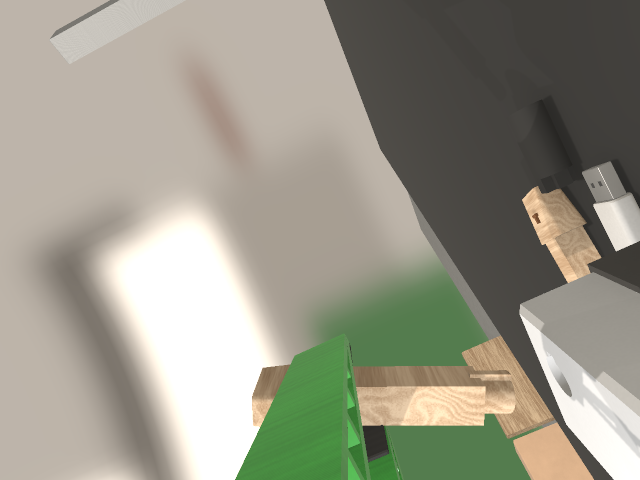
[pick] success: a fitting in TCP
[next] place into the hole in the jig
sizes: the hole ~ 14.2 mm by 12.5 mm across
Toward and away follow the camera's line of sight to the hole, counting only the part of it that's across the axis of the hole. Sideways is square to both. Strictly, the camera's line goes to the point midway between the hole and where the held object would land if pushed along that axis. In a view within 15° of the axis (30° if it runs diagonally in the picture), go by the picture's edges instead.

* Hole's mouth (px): [558, 376]
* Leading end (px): [508, 394]
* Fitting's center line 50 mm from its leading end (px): [345, 394]
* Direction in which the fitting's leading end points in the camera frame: [1.00, -0.02, -0.04]
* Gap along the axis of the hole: 15.1 mm
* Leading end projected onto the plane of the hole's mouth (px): [556, 374]
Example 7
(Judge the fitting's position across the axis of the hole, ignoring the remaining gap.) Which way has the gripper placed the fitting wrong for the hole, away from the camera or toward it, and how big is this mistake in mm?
Away from the camera, 2.1 mm.
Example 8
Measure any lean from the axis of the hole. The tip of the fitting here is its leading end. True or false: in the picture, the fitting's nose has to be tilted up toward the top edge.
True
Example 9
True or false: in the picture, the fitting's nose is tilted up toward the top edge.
False
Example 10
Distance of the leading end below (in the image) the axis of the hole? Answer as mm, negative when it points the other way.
-0.7
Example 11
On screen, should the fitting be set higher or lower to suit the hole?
lower
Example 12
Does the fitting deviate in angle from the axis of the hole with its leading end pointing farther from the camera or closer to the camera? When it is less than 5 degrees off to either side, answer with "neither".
Farther
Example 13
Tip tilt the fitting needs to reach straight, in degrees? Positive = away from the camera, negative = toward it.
-14°
